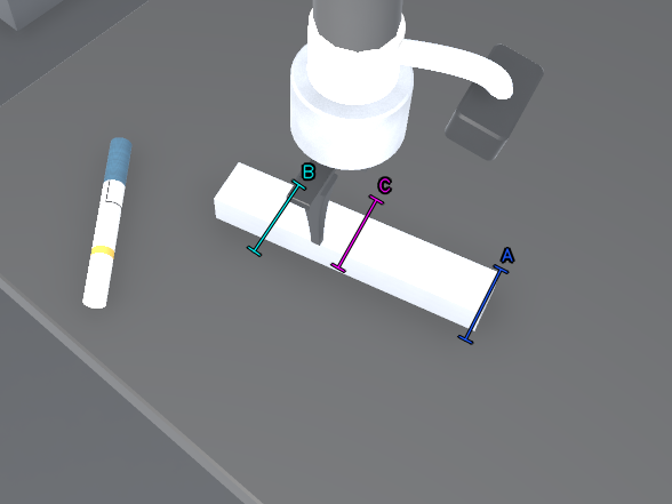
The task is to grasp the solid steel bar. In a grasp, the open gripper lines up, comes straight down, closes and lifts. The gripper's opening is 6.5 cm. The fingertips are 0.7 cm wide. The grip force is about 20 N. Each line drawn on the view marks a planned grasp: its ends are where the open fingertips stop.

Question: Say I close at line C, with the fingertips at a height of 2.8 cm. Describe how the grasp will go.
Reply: The fingers miss it, and close on air.
